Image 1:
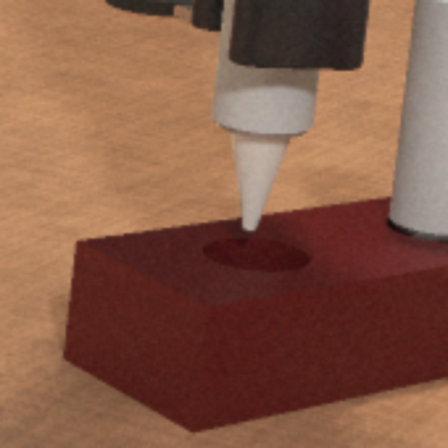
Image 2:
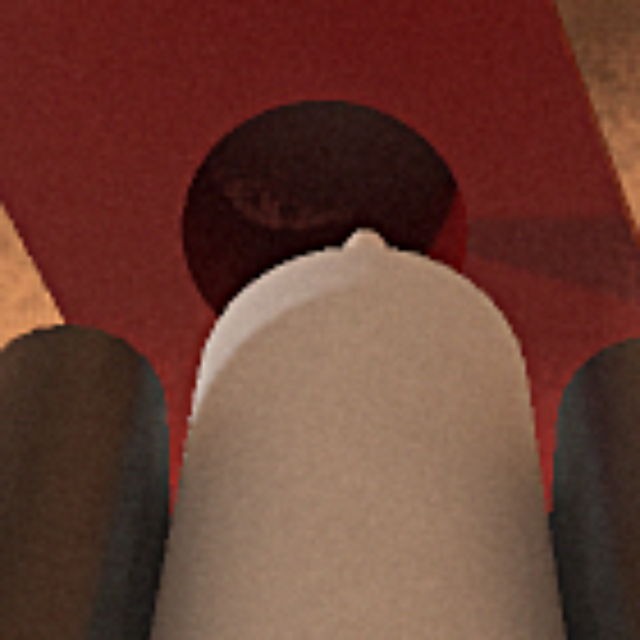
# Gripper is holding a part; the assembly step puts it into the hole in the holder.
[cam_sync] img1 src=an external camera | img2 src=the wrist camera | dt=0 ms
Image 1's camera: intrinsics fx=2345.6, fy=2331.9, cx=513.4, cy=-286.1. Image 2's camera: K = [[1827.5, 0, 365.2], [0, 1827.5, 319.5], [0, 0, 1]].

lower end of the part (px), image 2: (365, 246)
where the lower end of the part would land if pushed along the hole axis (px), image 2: (365, 221)
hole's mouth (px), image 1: (256, 254)
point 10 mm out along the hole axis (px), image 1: (264, 188)
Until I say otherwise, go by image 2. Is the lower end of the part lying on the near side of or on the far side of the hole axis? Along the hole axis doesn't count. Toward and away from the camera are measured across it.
near side
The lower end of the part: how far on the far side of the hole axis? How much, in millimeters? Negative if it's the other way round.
-0.9
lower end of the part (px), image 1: (249, 228)
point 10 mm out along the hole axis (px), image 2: (319, 317)
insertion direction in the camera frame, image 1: [-0.12, 0.99, 0.06]
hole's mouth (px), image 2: (324, 235)
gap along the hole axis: 3.3 mm
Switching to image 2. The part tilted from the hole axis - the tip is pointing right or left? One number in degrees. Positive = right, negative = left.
0
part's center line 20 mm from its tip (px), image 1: (265, 95)
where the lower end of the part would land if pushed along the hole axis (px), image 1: (247, 249)
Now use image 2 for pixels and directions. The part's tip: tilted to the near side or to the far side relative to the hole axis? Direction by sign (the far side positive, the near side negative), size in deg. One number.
0
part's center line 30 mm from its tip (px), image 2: (359, 569)
